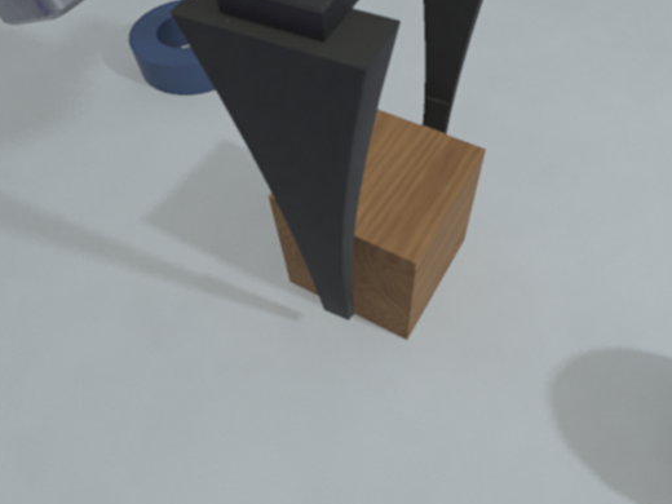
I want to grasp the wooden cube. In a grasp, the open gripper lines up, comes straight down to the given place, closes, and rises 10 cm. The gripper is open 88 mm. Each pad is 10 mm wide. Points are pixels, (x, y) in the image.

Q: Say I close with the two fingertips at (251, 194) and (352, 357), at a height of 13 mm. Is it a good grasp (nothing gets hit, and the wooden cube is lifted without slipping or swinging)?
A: No
